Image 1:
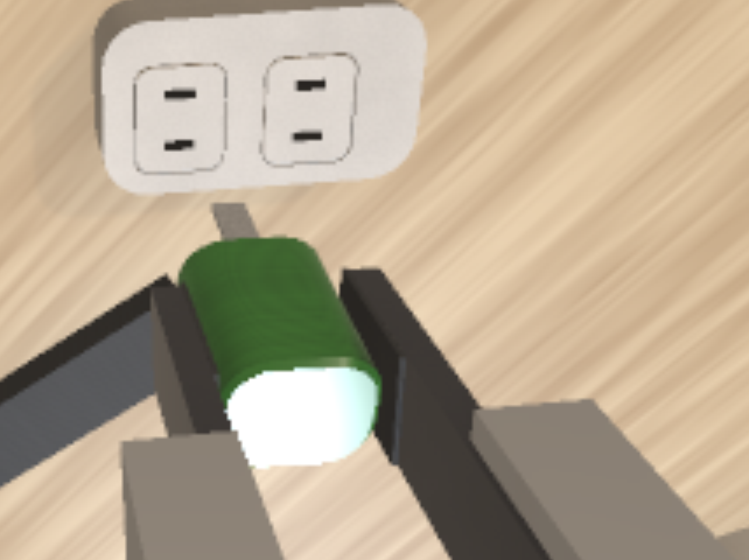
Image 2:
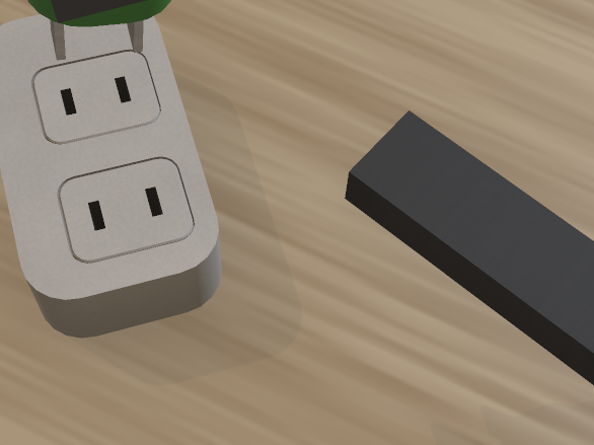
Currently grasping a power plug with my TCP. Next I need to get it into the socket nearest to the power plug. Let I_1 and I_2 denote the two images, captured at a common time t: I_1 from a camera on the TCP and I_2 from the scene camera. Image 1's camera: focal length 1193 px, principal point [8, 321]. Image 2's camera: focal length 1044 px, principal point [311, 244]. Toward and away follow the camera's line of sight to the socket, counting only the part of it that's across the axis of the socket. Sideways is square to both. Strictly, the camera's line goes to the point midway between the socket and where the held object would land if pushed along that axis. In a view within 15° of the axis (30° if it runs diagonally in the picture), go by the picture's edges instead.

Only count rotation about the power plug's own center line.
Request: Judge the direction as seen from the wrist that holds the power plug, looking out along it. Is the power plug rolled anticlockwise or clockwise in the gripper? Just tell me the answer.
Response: clockwise
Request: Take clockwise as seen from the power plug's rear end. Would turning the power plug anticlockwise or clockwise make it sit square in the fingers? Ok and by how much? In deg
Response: anticlockwise, 4°
